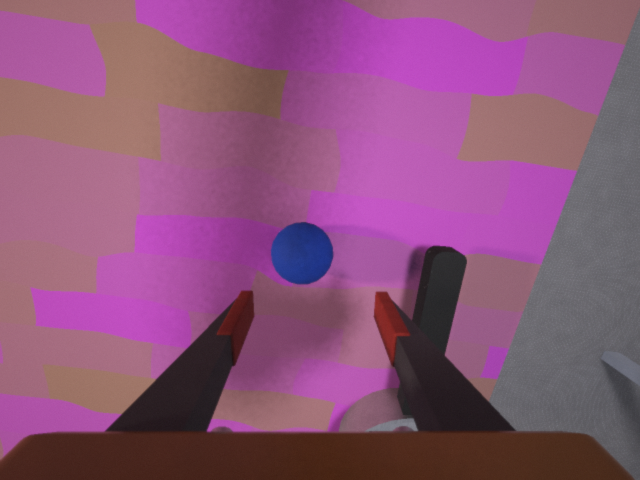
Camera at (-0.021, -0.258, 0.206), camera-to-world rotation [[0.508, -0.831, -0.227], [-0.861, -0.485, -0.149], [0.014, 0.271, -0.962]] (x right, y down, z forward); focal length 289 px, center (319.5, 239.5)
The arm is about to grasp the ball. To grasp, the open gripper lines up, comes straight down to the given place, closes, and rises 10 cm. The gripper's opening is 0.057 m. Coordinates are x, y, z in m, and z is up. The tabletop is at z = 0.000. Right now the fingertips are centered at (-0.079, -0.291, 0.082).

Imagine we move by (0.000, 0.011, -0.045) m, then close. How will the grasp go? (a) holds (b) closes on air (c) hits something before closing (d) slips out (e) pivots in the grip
d

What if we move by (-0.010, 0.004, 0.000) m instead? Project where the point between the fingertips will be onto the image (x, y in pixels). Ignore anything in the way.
(296, 317)

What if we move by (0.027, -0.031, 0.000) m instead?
(399, 288)

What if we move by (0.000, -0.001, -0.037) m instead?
(315, 274)

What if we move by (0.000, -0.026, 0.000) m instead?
(361, 328)

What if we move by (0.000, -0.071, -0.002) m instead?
(433, 364)

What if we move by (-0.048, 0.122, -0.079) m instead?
(132, 225)

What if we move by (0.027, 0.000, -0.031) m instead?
(339, 238)

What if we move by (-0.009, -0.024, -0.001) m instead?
(347, 338)
